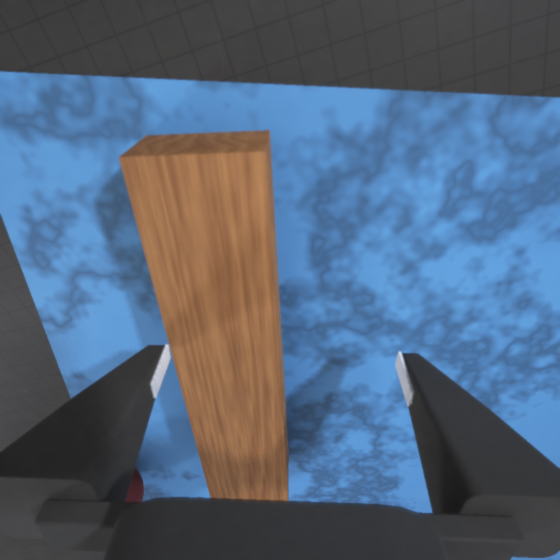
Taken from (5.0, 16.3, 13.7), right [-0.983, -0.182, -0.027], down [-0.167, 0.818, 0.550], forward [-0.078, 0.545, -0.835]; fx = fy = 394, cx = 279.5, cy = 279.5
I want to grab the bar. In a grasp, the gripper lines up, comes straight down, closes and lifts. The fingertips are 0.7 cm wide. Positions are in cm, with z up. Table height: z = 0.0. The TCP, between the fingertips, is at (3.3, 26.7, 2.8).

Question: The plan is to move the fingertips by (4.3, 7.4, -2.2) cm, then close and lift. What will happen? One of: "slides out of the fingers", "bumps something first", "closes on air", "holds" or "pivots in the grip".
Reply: bumps something first

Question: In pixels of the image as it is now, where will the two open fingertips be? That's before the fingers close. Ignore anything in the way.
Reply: (93, 411) and (258, 416)

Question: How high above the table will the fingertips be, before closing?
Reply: 0.6 cm
